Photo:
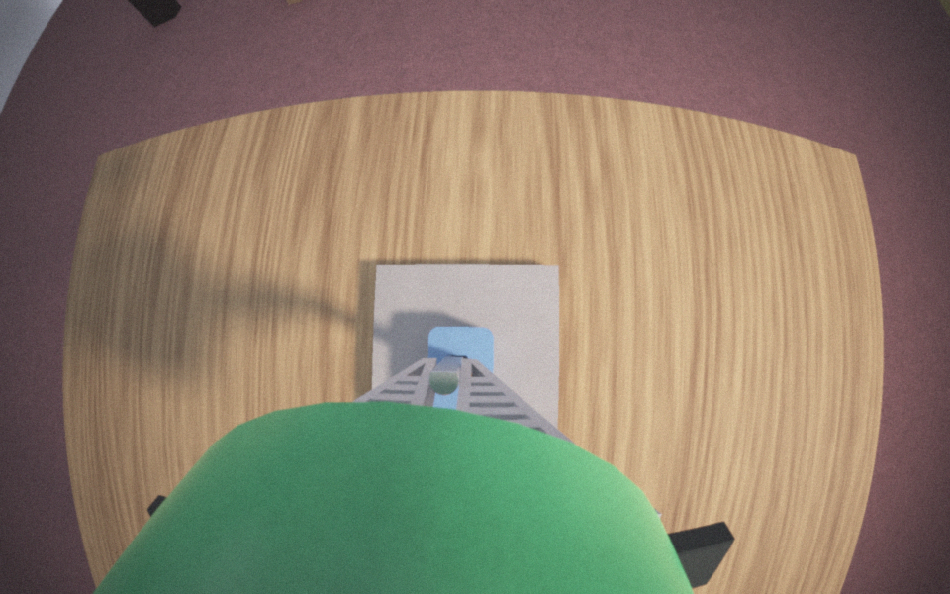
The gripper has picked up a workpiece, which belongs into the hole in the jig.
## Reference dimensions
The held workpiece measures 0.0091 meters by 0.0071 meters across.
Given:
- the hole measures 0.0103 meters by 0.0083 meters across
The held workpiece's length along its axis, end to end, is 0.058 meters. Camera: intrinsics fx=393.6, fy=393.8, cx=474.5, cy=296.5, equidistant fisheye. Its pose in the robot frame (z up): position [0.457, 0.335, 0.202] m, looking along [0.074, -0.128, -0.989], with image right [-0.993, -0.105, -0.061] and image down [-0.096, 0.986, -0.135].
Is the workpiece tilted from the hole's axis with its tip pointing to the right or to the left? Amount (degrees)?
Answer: Left, 4°
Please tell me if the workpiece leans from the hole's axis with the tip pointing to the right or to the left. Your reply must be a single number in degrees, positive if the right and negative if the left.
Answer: -4
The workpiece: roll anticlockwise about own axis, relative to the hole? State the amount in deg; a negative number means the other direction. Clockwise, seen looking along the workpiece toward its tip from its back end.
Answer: 0
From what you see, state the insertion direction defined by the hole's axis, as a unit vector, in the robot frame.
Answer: [0.00, 0.00, -1.00]
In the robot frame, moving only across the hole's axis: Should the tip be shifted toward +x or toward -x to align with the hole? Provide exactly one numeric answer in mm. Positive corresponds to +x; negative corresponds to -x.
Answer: -1.0
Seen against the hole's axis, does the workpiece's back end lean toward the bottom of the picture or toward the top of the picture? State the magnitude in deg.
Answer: Down, 3°
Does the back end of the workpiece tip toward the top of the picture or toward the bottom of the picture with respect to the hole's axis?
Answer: Down
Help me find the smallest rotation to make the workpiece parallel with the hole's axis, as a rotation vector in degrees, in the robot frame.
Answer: [3, 4, 0]
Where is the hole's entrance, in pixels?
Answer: (456, 362)
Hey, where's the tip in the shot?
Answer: (453, 362)
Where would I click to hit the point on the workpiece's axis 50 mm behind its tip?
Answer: (445, 376)
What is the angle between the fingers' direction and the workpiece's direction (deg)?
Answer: 21°
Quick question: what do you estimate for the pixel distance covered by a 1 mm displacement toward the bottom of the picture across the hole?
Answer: 2.3
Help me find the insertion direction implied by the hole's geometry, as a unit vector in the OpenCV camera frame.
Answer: [0.06, 0.14, 0.99]
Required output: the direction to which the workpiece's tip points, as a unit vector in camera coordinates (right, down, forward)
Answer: [0.00, 0.08, 1.00]
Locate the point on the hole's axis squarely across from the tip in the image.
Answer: (456, 363)
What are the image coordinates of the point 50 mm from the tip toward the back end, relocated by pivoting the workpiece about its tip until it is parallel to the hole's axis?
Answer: (435, 367)
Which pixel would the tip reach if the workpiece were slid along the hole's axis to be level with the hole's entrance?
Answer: (454, 362)
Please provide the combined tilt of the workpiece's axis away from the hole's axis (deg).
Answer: 5°
